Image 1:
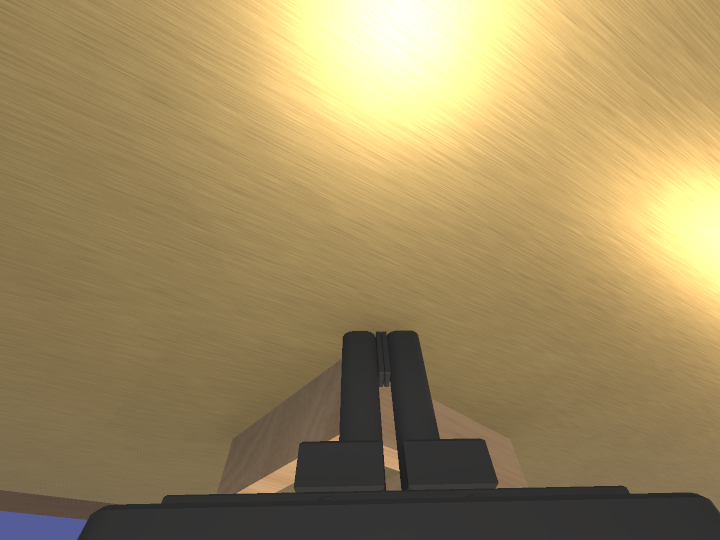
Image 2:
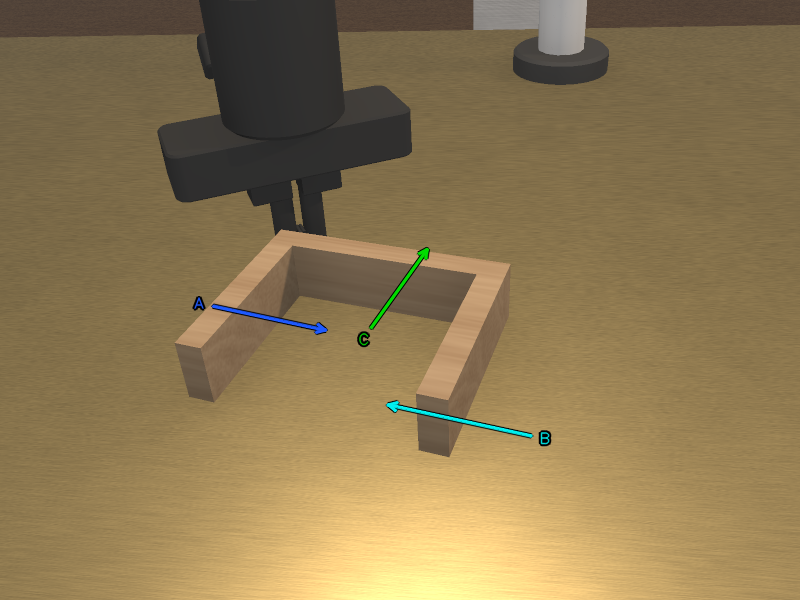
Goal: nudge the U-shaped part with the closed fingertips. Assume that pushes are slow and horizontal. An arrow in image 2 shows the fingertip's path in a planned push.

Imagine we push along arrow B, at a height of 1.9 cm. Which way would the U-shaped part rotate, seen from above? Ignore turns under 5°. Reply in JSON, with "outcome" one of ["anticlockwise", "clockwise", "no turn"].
{"outcome": "clockwise"}
